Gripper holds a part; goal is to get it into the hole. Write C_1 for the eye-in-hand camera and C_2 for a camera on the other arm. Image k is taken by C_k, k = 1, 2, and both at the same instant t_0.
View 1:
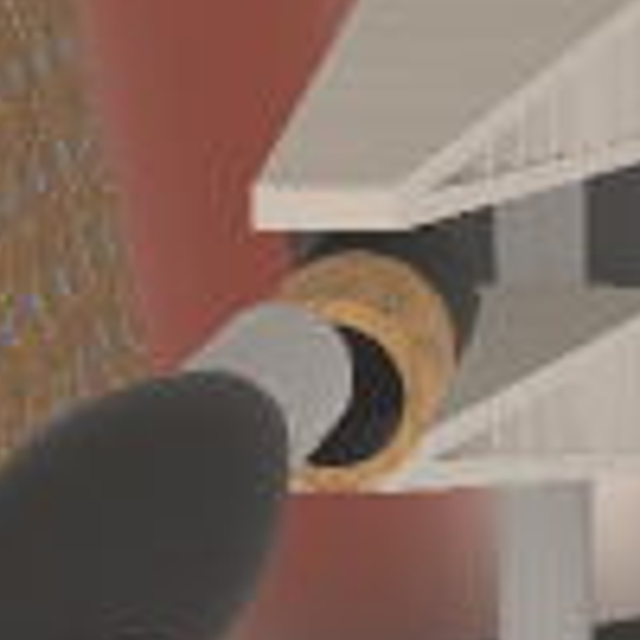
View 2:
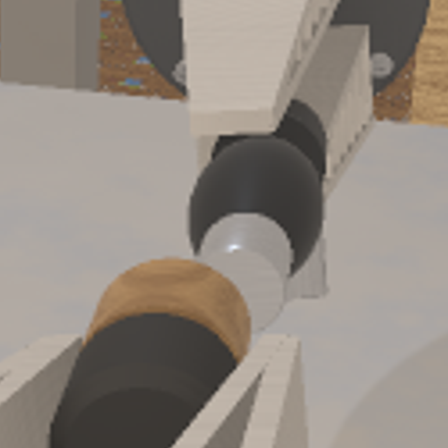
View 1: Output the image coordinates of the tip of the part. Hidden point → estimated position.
(285, 369)
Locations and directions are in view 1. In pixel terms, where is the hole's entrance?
(328, 395)
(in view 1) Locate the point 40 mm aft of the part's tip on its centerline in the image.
(56, 615)
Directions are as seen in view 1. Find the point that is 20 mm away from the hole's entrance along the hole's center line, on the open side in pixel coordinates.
(263, 501)
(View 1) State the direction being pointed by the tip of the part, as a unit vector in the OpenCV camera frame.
[0.13, -0.31, 0.94]
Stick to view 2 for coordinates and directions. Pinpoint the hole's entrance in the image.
(173, 328)
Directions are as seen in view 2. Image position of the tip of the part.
(237, 292)
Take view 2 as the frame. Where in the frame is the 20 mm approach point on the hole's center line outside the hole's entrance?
(193, 251)
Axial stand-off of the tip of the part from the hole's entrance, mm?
9.4 mm
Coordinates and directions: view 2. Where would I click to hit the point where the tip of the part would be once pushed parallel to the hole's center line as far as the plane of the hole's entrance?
(230, 331)
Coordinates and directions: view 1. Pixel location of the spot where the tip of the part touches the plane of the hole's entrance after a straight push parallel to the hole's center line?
(314, 325)
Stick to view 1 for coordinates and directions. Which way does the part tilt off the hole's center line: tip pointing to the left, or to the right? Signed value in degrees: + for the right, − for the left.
4
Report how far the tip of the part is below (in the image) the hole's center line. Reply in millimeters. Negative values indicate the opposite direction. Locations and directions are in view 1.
-4.9
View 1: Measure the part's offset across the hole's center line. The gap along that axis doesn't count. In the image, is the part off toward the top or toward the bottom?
Top
